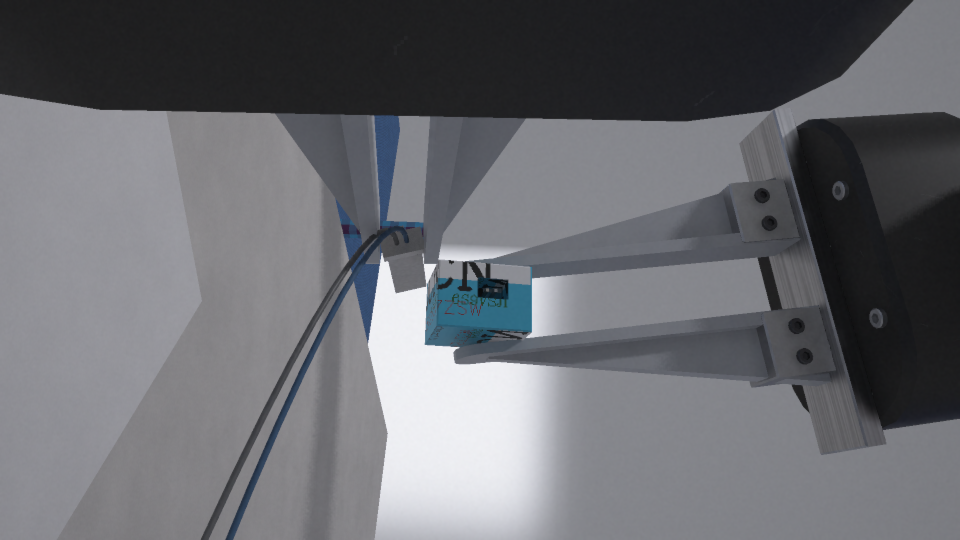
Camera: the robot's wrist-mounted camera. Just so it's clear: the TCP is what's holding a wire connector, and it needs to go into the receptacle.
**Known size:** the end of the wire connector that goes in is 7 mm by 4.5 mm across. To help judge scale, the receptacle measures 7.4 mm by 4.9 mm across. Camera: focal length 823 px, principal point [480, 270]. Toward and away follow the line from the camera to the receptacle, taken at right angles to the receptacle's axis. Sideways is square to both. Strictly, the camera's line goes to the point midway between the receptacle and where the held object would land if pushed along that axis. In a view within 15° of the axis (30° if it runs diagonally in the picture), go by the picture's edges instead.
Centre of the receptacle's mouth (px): [493, 288]
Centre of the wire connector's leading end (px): [409, 281]
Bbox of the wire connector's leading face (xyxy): [391, 268, 426, 294]
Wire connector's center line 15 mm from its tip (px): [404, 254]
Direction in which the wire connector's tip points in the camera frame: [-0.01, 0.38, 0.92]
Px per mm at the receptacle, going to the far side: 4.0
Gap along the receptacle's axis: 7 mm
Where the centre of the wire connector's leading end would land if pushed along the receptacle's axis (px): [405, 290]
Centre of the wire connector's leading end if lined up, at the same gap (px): [499, 279]
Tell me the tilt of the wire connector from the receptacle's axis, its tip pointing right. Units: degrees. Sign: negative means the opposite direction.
11
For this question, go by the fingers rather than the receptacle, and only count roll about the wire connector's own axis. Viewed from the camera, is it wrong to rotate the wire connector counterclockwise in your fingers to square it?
Yes
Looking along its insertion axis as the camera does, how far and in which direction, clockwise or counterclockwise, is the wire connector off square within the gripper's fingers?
It's 12° counterclockwise off square in the fingers.
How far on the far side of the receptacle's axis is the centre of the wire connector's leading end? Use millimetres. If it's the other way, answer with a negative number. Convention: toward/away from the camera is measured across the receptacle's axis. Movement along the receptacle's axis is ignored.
-11
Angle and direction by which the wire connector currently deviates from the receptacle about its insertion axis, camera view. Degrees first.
15° counterclockwise
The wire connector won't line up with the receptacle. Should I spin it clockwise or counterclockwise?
Spin it 15° clockwise.
